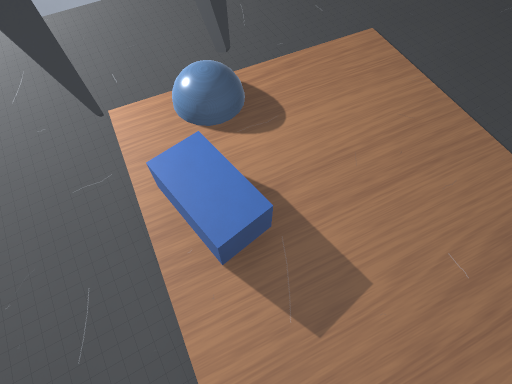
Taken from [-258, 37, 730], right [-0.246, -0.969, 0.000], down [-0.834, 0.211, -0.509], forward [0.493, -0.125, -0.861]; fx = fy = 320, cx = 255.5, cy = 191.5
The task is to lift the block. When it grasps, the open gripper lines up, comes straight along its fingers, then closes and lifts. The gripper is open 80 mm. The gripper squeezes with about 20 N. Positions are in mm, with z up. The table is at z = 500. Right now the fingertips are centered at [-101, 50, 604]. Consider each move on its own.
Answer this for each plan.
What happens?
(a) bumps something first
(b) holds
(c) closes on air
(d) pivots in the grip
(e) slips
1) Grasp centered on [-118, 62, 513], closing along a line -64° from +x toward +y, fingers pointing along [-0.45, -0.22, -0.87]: b
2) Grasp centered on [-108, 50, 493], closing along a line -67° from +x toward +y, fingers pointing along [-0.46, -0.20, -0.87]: a
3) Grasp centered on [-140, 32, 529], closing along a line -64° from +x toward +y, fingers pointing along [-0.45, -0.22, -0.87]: b
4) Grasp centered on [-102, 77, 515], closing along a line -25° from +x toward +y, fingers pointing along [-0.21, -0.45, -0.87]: e
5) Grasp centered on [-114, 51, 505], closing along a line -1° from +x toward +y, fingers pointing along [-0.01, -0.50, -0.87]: a
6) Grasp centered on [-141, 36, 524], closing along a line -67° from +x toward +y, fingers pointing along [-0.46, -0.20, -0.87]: b
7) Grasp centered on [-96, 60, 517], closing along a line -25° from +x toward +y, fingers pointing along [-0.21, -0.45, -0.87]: e
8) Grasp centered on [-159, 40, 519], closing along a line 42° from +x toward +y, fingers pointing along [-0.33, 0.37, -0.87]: a
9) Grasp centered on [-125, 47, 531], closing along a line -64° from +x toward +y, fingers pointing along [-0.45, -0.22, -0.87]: b
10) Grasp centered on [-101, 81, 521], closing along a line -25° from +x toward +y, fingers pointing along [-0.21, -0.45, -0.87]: e
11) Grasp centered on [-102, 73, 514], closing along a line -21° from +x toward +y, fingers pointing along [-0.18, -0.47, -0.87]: e
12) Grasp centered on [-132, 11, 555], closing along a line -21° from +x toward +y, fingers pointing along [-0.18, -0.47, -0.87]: c
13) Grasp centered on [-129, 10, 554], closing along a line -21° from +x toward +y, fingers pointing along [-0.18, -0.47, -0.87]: c
